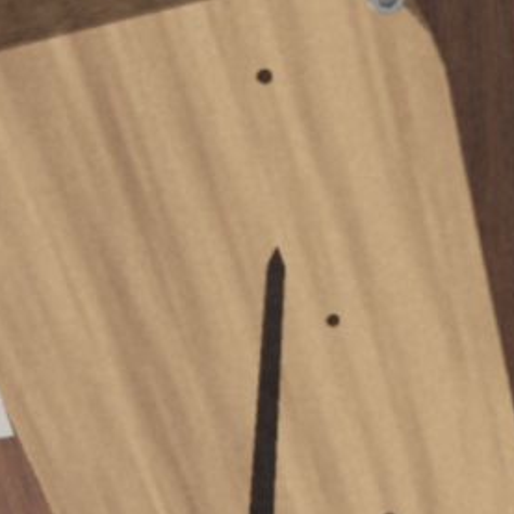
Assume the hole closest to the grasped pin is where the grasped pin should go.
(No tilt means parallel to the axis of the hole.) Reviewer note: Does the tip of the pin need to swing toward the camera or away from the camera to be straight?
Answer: The tip needs to swing 6° away from the camera.
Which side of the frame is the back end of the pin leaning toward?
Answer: Left
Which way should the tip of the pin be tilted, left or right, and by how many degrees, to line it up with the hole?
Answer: Left, 5 degrees
